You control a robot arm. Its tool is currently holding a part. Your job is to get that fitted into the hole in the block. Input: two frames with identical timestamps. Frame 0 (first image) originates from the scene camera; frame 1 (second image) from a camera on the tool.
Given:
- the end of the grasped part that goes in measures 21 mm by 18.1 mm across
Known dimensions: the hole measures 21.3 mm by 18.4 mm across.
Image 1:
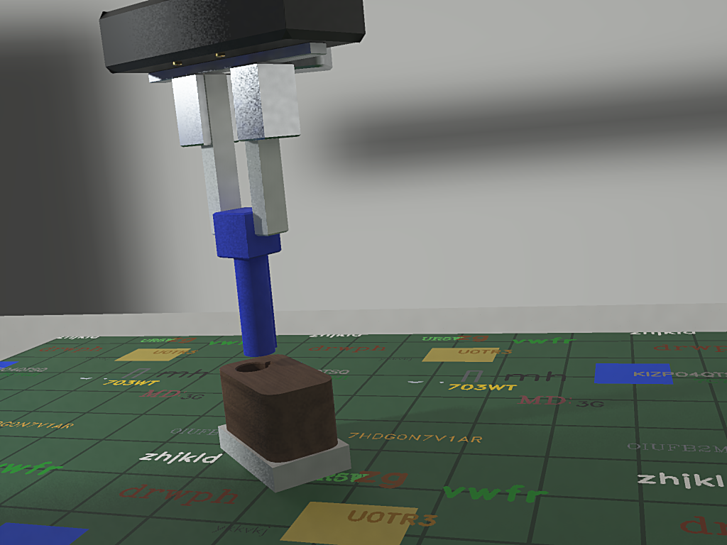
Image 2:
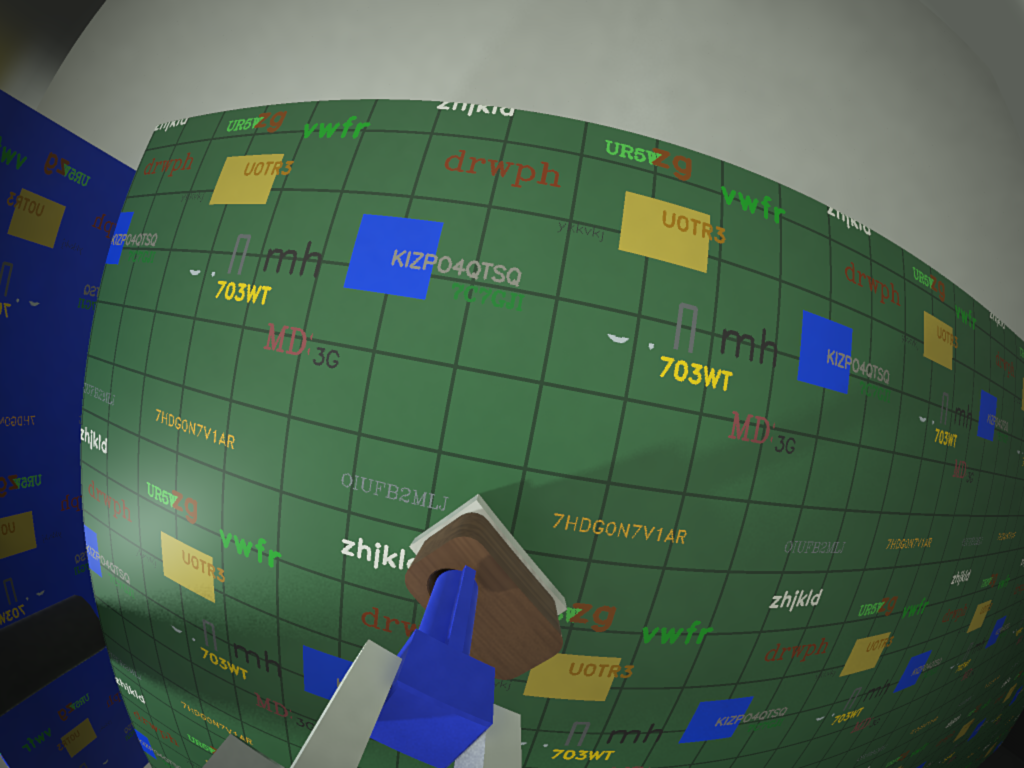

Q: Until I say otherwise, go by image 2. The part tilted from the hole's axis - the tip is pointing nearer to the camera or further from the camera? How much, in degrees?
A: Nearer, 1 deg
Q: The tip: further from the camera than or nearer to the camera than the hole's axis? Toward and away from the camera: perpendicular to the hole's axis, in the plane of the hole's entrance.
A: Nearer
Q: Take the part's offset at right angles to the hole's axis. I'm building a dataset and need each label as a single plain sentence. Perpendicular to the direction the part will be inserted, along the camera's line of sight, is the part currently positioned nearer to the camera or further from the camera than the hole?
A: It is positioned nearer to the camera.
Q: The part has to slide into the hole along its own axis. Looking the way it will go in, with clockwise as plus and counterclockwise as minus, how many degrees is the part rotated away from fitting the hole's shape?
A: -21°
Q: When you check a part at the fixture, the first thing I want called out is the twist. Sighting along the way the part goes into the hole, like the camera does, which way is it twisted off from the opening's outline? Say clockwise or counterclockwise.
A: counterclockwise
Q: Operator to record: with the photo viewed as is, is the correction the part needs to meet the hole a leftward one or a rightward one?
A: Leftward
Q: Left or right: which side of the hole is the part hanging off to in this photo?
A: right
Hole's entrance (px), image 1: [252, 366]
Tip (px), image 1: [259, 352]
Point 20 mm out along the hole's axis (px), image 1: [248, 333]
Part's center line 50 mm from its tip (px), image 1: [250, 266]
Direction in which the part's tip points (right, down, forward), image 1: [0.08, 0.98, 0.19]
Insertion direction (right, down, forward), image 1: [0.09, 0.98, 0.17]
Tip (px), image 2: [456, 588]
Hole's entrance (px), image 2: [449, 587]
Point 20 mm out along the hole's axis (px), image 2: [441, 609]
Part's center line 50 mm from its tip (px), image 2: [439, 660]
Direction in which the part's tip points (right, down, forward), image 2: [-0.01, 0.00, 1.00]
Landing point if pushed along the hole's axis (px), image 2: [458, 581]
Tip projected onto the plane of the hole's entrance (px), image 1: [261, 364]
